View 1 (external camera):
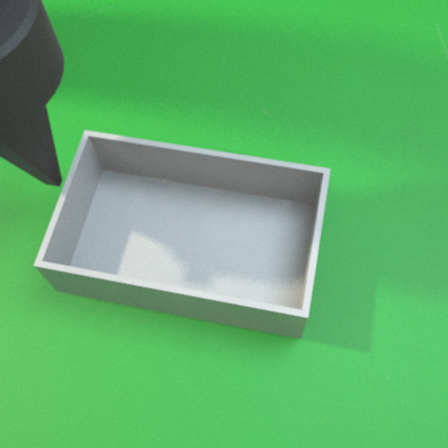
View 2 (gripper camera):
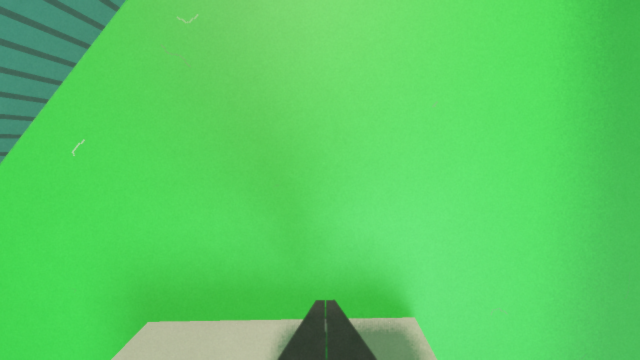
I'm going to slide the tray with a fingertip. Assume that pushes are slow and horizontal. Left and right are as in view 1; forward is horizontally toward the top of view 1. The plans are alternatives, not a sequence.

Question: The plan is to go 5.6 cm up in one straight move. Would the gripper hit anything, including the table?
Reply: No

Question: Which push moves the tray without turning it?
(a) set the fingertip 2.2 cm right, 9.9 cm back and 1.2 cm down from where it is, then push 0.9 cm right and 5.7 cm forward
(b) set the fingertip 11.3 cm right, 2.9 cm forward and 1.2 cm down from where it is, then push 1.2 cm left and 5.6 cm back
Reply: (b)

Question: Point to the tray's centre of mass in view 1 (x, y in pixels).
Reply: (190, 236)
